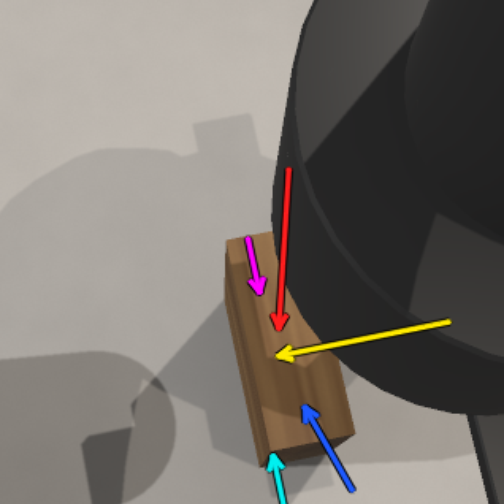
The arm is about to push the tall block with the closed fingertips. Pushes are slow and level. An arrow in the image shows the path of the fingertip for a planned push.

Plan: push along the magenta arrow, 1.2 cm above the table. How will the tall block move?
It slides along with almost no turn.

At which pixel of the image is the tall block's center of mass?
(281, 357)
